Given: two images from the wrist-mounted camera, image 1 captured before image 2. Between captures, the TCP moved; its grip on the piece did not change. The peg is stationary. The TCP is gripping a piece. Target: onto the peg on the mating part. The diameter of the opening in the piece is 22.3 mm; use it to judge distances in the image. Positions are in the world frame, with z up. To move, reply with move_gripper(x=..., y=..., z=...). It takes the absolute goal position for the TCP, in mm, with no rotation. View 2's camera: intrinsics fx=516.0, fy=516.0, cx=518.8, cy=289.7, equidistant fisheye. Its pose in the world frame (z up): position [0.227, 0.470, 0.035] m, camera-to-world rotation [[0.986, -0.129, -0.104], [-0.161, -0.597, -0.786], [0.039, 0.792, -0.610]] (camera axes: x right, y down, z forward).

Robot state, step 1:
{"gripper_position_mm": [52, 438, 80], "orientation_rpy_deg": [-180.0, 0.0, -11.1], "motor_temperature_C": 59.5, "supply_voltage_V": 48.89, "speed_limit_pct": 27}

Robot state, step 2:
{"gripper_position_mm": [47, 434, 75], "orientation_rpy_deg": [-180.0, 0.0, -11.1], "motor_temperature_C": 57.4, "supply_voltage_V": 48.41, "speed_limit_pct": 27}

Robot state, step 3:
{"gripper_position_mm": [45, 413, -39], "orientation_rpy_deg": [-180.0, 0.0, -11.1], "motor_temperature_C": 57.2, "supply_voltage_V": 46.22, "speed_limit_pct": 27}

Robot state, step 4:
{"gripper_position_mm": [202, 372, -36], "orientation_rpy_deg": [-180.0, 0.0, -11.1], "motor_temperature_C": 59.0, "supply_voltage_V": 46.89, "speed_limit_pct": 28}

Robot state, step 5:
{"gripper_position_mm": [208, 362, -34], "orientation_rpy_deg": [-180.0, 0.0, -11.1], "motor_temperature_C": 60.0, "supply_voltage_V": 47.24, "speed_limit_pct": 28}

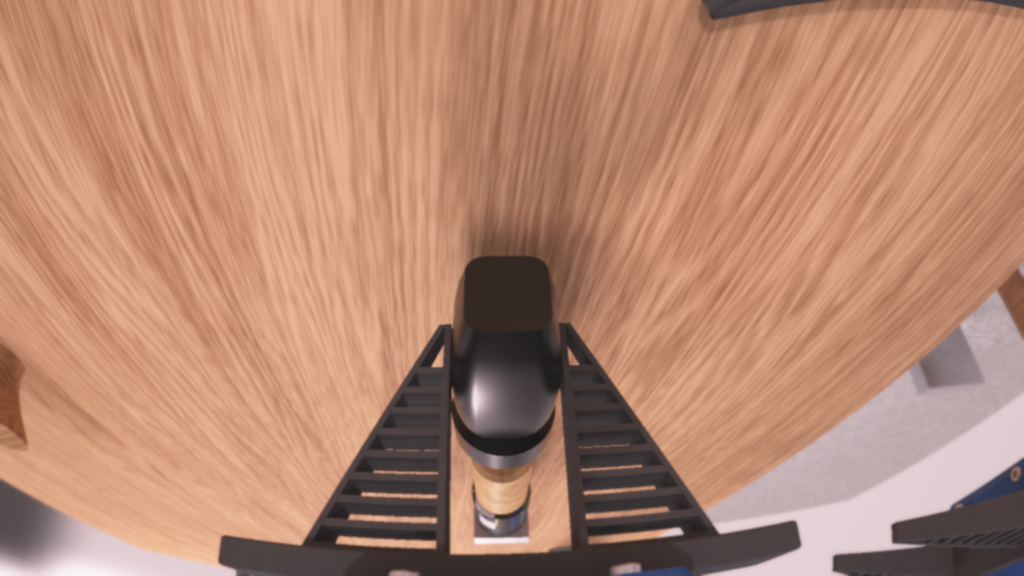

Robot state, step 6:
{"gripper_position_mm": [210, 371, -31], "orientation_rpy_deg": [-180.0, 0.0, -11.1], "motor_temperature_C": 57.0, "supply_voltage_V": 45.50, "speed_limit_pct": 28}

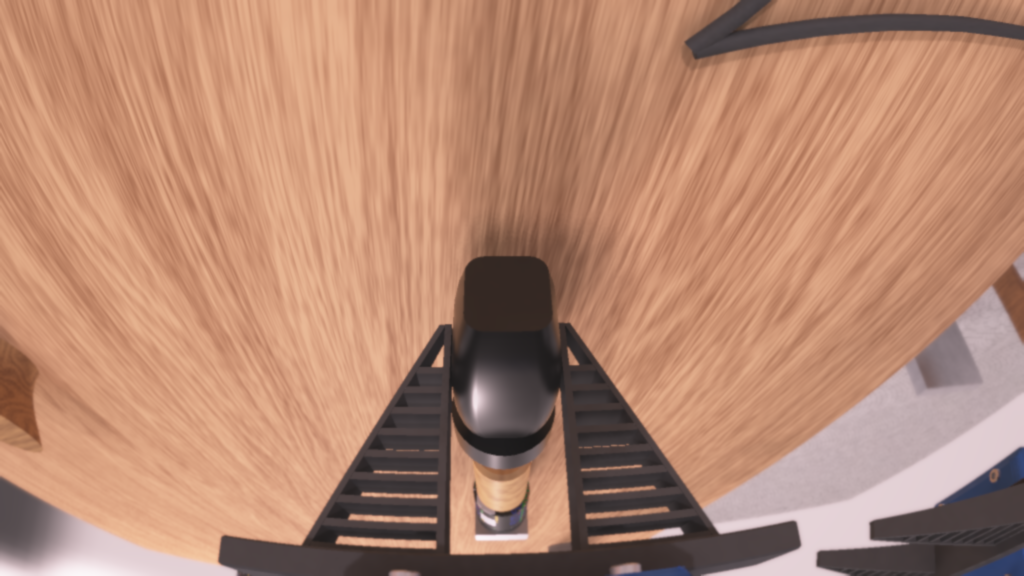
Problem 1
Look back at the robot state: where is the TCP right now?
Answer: [210, 371, -31]

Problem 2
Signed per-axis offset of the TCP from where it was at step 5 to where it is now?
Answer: [2, 9, 3]

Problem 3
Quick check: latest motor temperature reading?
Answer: 57.0 C
